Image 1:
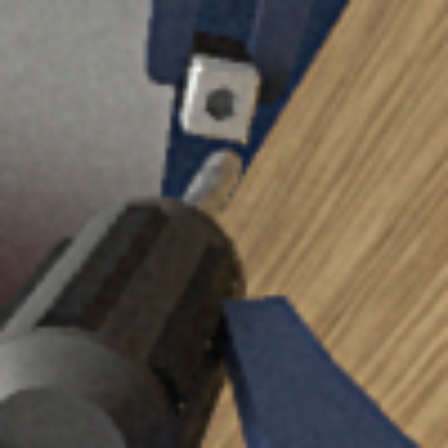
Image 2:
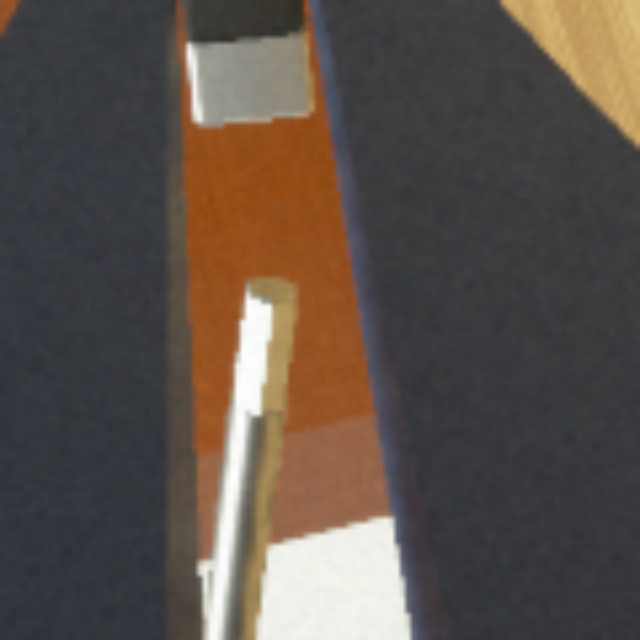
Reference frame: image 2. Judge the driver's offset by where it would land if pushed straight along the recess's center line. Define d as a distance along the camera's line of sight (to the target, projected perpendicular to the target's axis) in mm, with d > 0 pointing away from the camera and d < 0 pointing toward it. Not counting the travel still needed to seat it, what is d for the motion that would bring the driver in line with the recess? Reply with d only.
-3.9
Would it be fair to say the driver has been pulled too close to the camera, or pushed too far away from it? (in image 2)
pushed
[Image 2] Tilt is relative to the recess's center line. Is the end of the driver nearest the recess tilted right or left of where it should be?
right
